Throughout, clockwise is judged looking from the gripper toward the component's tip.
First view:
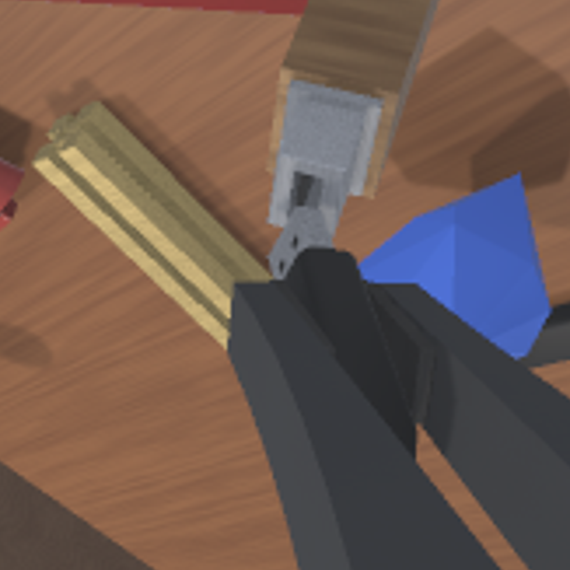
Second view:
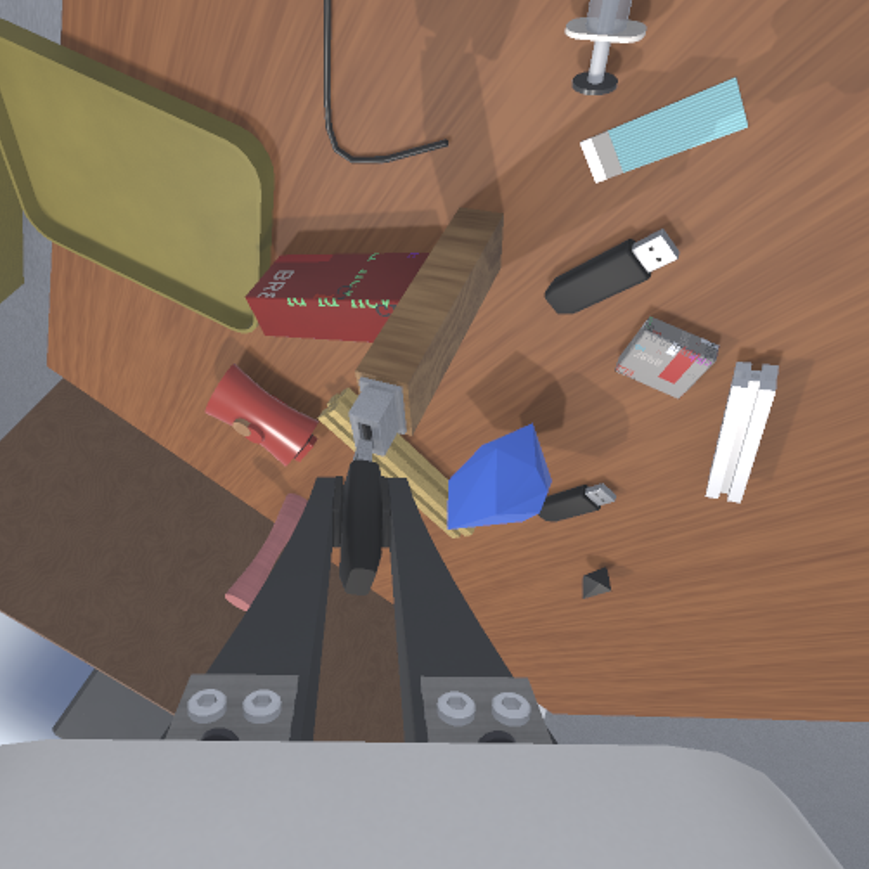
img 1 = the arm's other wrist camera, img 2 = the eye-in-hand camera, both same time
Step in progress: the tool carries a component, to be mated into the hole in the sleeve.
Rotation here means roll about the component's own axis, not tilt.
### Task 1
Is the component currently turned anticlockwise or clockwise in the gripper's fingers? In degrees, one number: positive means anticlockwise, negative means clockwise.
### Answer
-12
